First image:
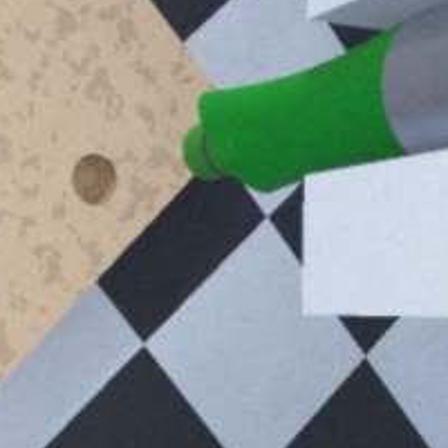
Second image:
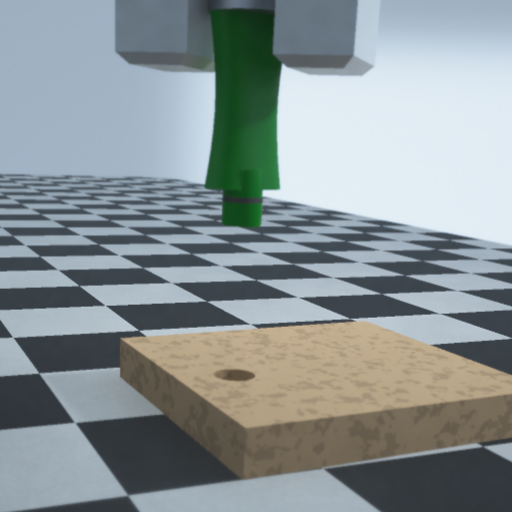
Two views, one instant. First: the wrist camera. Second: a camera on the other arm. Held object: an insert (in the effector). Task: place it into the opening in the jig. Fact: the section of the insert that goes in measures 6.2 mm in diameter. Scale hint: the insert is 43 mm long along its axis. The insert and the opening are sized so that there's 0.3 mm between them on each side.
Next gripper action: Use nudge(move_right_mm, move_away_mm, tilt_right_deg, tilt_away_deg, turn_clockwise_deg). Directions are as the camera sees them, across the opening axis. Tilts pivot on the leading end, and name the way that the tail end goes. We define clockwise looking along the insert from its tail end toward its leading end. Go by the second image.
nudge(0.0, 0.0, 0, 0, 0)
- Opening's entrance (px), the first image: (94, 179)
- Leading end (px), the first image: (205, 151)
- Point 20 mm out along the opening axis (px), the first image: (183, 157)
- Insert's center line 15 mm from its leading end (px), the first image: (304, 126)
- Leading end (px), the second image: (241, 225)
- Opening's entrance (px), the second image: (234, 374)
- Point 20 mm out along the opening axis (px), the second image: (240, 251)
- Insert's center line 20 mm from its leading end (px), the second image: (247, 89)
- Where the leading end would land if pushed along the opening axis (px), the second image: (234, 374)
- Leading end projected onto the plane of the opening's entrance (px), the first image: (94, 179)

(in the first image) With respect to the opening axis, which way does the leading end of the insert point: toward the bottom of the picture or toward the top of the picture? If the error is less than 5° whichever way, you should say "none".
none

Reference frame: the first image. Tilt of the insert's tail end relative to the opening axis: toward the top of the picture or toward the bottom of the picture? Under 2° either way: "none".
none
